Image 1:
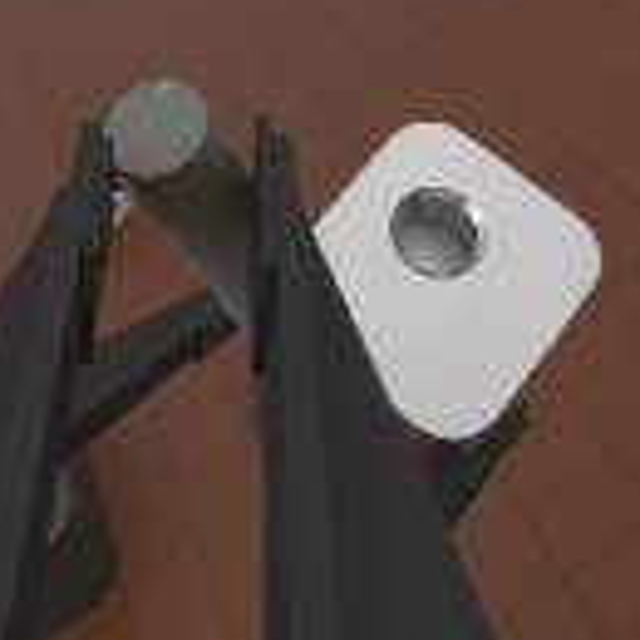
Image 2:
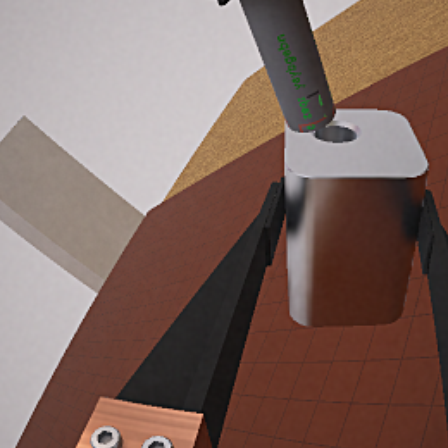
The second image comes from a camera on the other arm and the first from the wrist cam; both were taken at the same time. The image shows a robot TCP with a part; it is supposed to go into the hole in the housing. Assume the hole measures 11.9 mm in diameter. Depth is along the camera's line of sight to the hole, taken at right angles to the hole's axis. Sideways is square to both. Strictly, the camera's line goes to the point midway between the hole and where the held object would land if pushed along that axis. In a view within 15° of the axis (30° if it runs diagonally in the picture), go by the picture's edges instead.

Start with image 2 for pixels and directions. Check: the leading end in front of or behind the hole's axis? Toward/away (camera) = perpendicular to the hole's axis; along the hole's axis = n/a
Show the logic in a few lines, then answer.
Image 2: leading end at (311, 116), hole at (335, 131)
Image 1: leading end at (273, 300), hole at (438, 231)
Let g be the gap along the axis, d the offset away from image 2's camera, and s the offset to the right in image 2
s ≈ -5.9 mm
In image 2 it looks 2.9 mm out along the axis: 0.9 g + 0.43 d + 0.01 s = 2.9
In image 1 it looks -15.8 mm out along the axis: 0.47 g + 0.85 d - 0.26 s = -15.8
Solving: g = 17.7 mm, d = -30.2 mm
Answer: in front
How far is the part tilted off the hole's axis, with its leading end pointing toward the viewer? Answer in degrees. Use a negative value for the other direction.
-13
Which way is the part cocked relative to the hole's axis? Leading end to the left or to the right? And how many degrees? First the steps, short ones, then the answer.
Leading end at (311, 116)
20 mm back along its center line: (282, 31)
If it were straight, that would be at (311, 20)
The difference has a component of 28.1 px to the left
At about 5.45 px/mm, that's 28.1 / 5.45 = 5.2 mm
Its tail end leans asin(5.2 / 20) = 15° that way, so its leading end points to the right
Answer: 15° right
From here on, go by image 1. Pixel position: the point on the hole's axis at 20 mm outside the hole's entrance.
(469, 164)
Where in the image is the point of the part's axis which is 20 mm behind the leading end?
(226, 230)
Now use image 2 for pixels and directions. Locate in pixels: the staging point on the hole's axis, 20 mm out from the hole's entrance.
(338, 62)
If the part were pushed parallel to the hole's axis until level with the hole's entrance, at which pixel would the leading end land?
(310, 189)
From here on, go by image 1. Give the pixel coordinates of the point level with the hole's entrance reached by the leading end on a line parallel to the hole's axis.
(261, 351)
